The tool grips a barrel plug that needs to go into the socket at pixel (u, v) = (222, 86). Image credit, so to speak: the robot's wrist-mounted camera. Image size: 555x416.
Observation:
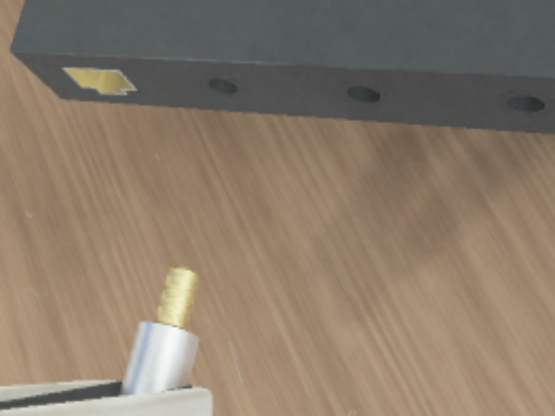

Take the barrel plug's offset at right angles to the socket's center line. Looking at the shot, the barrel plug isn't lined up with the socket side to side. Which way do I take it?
Left
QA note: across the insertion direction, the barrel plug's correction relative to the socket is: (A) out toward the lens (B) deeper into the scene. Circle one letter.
B
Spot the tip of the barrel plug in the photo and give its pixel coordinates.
[185, 268]
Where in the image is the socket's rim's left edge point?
[207, 82]
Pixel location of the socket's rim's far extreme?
[221, 92]
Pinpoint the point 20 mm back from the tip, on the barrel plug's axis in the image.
[155, 383]
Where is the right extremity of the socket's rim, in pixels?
[238, 90]
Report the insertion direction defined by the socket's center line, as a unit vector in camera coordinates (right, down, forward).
[0.25, -0.95, 0.16]
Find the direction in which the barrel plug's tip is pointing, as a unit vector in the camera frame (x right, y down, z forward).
[0.25, -0.95, 0.17]
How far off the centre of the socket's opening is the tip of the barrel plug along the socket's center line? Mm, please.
37.8 mm
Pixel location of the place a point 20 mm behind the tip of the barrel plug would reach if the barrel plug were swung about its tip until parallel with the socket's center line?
[155, 383]
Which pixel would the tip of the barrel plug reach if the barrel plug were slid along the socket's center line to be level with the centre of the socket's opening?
[240, 64]
